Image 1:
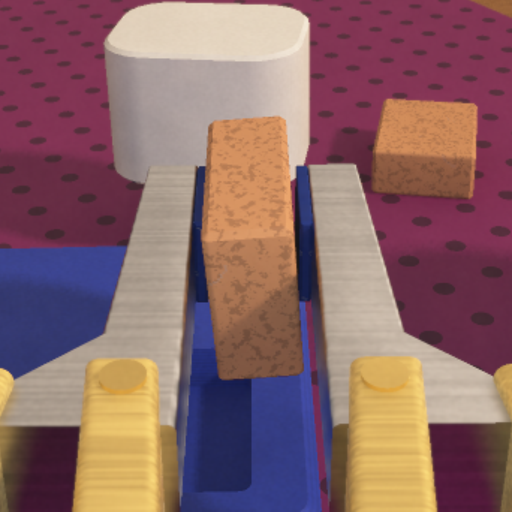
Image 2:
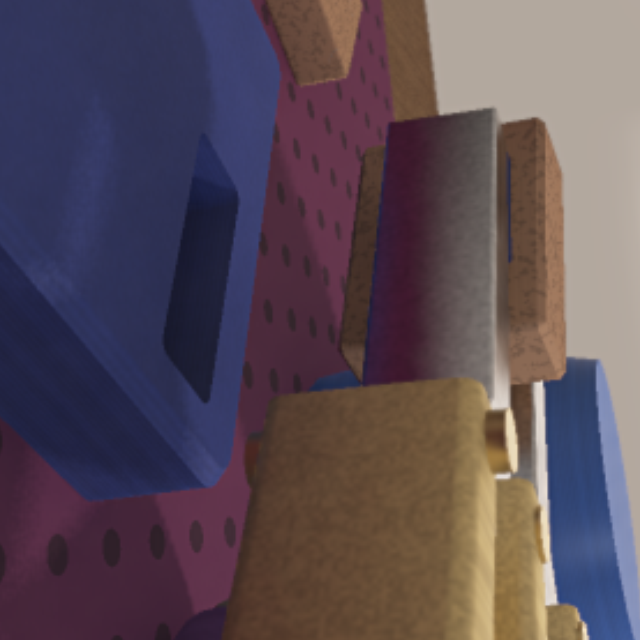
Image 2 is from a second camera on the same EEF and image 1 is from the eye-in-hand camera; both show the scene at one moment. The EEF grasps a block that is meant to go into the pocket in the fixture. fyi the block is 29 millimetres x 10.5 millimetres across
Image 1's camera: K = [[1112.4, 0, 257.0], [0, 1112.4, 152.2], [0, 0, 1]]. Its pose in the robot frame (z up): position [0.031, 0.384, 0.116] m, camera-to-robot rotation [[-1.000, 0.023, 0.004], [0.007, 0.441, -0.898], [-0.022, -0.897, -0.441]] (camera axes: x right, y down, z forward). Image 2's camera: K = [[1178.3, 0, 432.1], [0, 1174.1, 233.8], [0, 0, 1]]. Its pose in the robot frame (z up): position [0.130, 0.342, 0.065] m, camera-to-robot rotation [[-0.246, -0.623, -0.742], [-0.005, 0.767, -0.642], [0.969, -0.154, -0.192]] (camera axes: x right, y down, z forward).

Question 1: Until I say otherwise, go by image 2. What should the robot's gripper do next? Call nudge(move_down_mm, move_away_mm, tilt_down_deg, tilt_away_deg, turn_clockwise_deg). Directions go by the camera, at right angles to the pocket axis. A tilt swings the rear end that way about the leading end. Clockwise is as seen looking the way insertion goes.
nudge(-3.6, -6.9, 0, 4, 0)
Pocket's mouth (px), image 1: (208, 413)
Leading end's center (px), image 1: (260, 309)
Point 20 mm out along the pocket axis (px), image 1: (202, 292)
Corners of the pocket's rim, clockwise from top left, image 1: (172, 349), (251, 347), (251, 491), (157, 493)
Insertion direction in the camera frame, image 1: [0.02, 0.90, 0.44]
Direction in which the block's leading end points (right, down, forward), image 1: [0.08, 0.87, 0.49]
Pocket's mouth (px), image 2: (204, 262)
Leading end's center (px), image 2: (364, 270)
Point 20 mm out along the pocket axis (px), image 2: (380, 234)
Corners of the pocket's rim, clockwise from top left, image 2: (201, 127), (240, 194), (208, 409), (160, 347)
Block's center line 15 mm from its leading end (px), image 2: (494, 250)
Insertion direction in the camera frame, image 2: [-0.97, 0.15, 0.19]
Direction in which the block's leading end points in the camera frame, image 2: [-0.95, 0.15, 0.27]
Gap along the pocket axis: 15.9 mm
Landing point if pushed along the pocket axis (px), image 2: (232, 290)
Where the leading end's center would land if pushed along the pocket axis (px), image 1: (262, 404)
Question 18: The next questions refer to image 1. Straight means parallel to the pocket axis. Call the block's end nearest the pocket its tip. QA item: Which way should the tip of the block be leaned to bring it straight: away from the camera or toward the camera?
The tip should be leaned 3° toward the camera.
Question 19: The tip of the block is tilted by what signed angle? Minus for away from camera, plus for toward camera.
-3°
